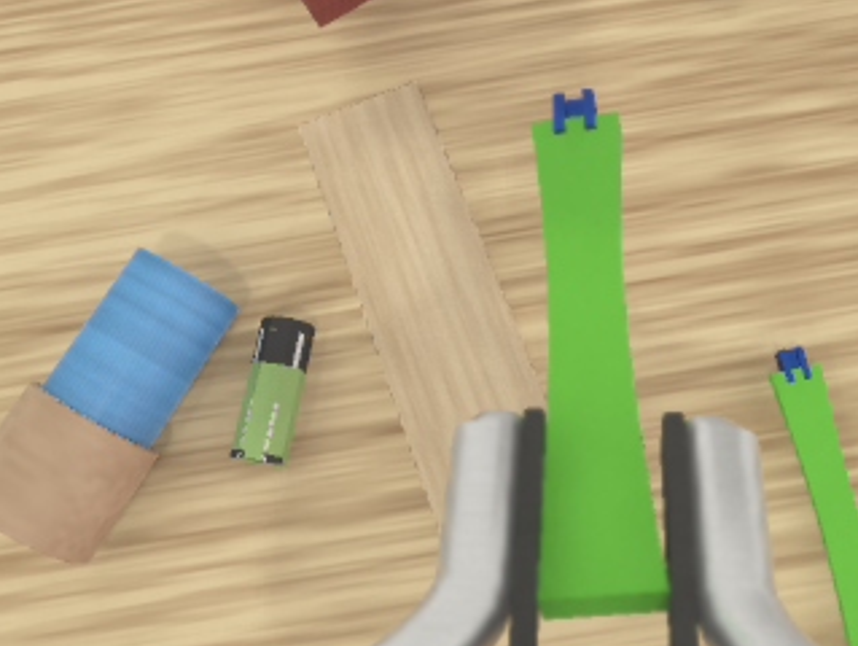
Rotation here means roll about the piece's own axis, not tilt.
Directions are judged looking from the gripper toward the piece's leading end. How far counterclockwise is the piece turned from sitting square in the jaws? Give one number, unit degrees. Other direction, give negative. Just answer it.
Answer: 7.4
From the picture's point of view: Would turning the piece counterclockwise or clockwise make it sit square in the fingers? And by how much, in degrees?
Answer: 7.4° clockwise
